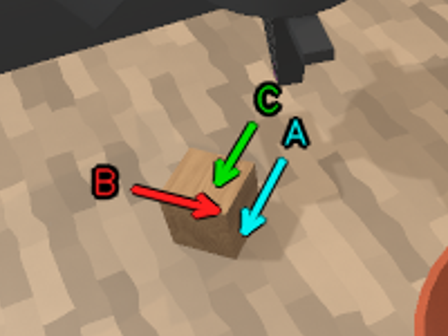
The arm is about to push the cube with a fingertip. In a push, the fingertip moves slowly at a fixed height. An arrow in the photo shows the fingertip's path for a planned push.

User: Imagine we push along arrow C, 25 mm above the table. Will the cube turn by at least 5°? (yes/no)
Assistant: no
